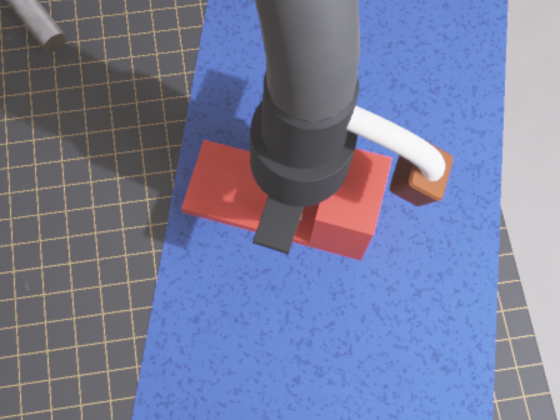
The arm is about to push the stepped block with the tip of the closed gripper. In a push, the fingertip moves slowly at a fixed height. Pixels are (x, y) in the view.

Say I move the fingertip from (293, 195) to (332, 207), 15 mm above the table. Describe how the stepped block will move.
It slides along with almost no turn.
